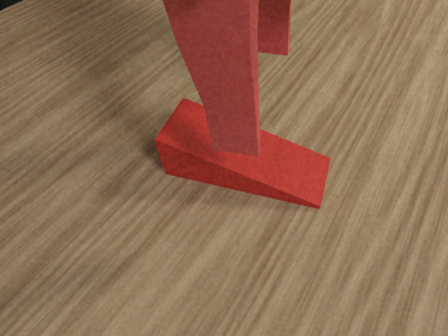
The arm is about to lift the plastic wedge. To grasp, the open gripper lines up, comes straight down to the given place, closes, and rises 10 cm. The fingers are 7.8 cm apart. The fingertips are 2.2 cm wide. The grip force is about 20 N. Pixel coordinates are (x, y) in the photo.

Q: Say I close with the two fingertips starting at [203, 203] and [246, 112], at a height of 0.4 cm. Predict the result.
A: It's held firmly, and lifts cleanly.
